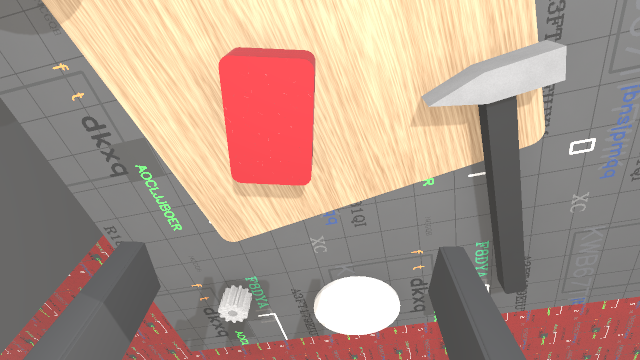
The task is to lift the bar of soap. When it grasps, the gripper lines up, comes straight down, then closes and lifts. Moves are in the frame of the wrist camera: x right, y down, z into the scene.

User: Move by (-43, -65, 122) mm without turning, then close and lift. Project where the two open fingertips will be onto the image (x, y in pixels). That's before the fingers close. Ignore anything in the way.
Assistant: (180, 123) and (308, 124)

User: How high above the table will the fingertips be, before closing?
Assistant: 15 mm

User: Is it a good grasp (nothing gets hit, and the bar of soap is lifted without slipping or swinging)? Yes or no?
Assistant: No
